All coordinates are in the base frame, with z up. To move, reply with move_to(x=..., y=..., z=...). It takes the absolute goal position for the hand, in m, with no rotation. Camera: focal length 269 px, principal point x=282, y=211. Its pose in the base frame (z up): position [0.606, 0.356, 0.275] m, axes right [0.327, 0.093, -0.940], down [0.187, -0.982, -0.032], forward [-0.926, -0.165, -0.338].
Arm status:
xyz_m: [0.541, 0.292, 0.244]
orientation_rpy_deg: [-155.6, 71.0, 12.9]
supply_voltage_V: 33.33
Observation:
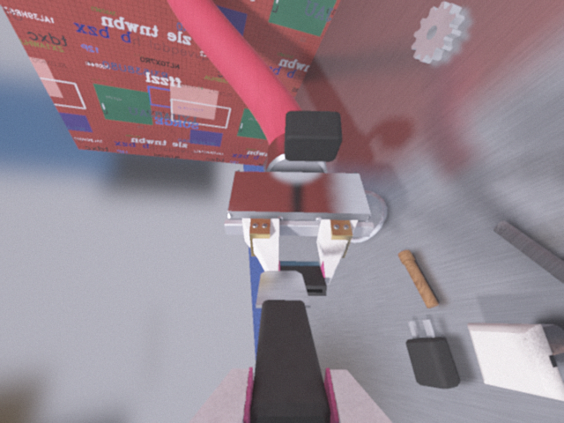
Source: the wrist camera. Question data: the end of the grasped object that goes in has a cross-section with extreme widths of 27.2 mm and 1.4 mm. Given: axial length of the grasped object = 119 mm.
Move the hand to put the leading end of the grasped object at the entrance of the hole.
move_to(x=0.544, y=0.278, z=0.227)
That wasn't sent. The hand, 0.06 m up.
move_to(x=0.541, y=0.292, z=0.304)
